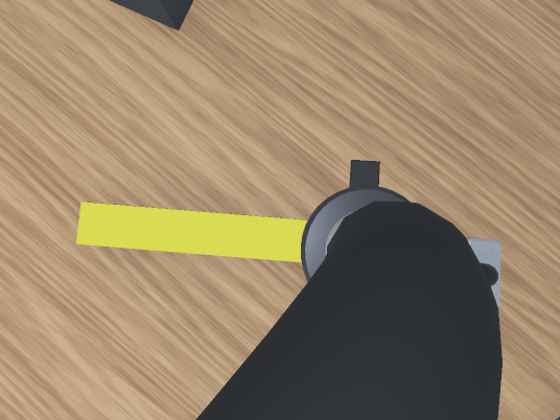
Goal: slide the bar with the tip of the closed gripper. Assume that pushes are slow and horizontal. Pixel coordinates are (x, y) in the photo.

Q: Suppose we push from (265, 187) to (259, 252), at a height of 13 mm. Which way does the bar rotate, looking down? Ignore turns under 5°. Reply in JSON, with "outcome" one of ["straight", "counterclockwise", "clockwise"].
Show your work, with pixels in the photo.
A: In the photo, it goes mostly down.
The center of mass is at (204, 232).
The push's line passes right of the center of mass.
Pushing down, right of the center of mass, turns it clockwise.
Answer: {"outcome": "clockwise"}
